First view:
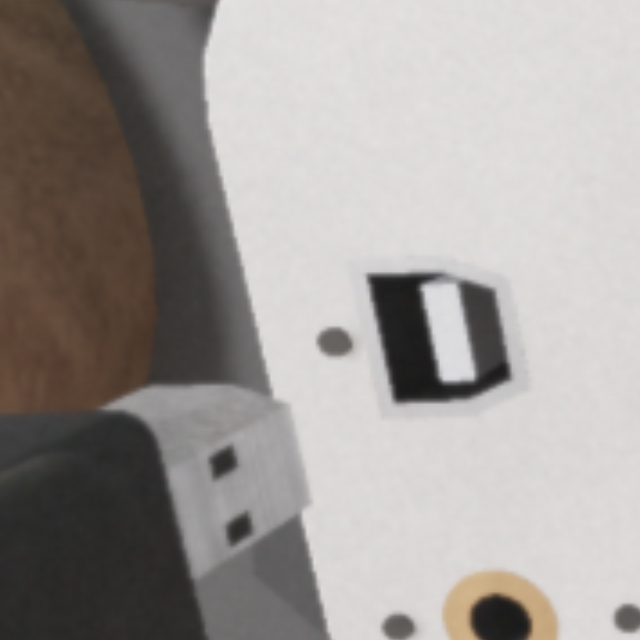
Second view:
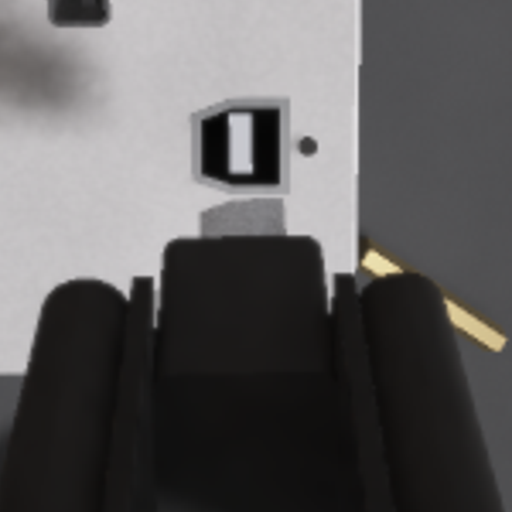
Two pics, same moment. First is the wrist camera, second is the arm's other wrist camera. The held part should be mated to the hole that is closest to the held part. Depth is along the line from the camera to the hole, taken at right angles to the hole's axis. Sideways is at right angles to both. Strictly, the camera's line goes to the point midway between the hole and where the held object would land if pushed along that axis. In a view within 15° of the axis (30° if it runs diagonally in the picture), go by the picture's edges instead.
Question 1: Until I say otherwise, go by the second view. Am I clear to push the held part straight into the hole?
Yes. It's lined up and straight, so push it straight in.
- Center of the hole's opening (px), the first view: (442, 336)
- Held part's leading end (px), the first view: (235, 455)
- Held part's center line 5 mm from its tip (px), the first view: (168, 493)
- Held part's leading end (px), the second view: (242, 238)
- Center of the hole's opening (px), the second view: (240, 147)
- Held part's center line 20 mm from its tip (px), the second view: (244, 365)
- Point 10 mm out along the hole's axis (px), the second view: (241, 190)
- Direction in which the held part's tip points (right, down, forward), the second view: [-0.02, -0.38, 0.92]
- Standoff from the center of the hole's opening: 19.6 mm
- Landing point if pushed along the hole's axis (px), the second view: (240, 146)
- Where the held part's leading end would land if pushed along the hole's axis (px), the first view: (442, 337)
